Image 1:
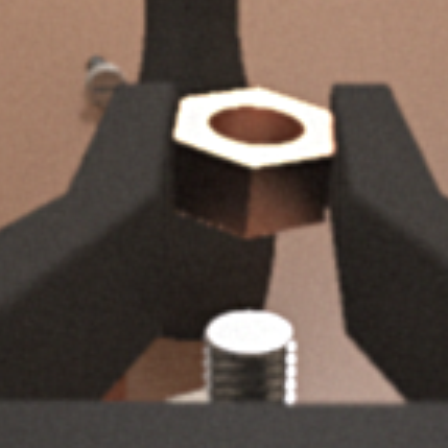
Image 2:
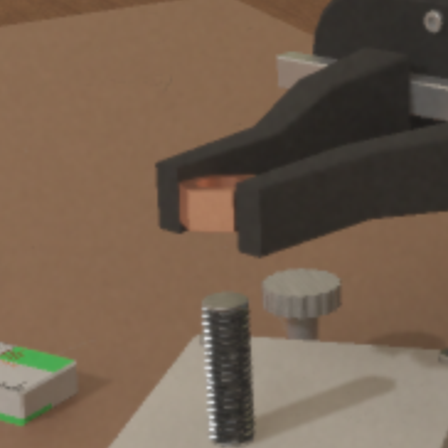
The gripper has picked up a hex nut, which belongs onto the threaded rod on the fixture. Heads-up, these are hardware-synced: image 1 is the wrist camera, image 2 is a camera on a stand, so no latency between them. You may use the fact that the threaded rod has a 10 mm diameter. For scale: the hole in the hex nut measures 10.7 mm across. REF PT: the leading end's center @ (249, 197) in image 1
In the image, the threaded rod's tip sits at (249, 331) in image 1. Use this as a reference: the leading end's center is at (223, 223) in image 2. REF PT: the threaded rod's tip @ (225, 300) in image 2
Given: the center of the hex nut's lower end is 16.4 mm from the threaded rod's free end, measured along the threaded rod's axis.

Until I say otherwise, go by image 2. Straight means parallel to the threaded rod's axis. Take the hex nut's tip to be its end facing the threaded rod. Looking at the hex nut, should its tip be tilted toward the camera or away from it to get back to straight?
away
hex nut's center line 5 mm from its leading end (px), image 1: (253, 155)
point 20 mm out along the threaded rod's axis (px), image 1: (249, 163)
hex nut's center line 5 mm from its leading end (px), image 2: (223, 199)
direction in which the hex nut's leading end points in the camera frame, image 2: [0.07, 0.97, 0.23]
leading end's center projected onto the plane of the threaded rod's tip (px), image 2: (227, 299)
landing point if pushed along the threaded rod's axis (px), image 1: (248, 334)
